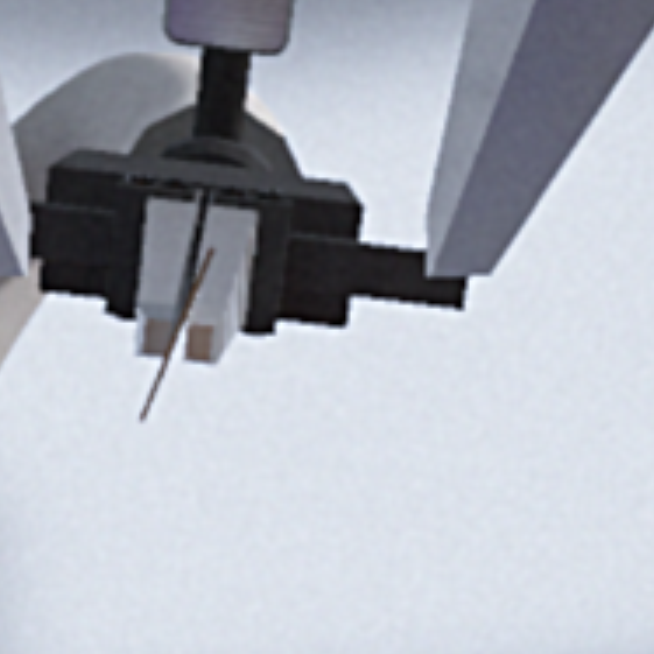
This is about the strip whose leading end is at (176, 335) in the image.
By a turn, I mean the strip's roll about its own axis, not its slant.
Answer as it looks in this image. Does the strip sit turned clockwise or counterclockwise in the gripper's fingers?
Clockwise
